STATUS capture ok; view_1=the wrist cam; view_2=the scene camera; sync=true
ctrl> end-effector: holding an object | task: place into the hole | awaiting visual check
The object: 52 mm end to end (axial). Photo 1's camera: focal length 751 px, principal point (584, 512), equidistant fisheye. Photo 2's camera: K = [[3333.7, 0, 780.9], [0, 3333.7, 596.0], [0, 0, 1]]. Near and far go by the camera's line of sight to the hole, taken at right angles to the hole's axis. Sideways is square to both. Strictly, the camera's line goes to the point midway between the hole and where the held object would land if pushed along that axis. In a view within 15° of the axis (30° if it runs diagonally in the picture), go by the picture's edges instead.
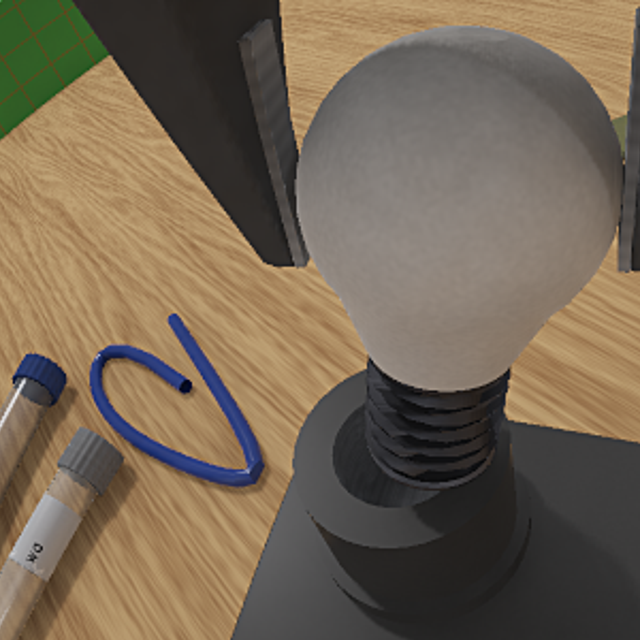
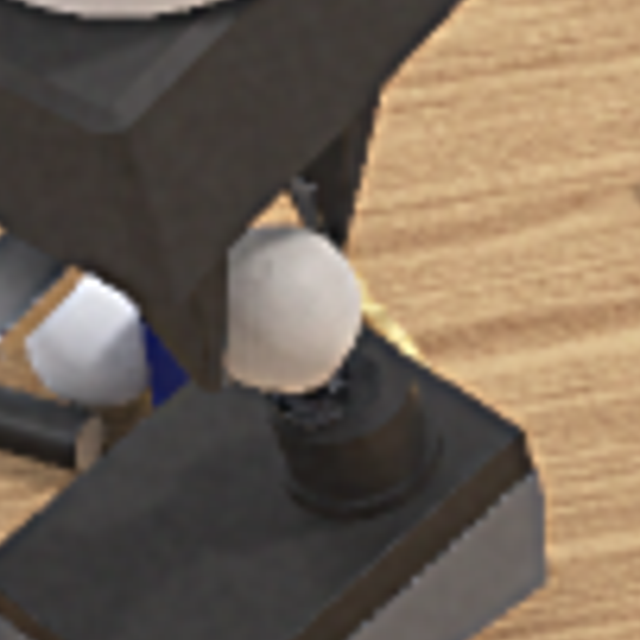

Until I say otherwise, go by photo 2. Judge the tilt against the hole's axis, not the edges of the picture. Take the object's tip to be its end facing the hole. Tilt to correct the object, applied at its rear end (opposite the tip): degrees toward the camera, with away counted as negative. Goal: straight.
-15°

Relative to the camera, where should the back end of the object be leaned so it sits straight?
Away from the camera

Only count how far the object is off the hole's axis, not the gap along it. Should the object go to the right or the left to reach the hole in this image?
The right

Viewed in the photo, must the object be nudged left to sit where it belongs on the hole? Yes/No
No

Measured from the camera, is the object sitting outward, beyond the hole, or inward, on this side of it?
Inward

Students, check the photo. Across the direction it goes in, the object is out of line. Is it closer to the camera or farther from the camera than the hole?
Closer
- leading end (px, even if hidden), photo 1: (431, 443)
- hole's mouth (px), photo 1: (399, 446)
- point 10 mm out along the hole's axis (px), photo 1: (385, 401)
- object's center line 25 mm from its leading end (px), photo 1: (448, 280)
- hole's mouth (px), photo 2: (337, 386)
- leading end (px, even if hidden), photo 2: (313, 391)
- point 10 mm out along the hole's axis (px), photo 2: (325, 353)
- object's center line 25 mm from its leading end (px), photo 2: (289, 334)
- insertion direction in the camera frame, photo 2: [0.12, 0.59, 0.80]
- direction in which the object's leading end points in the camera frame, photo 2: [0.05, 0.38, 0.93]
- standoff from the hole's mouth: 0.3 cm
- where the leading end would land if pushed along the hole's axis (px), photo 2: (316, 400)
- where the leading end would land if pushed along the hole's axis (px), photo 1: (434, 455)
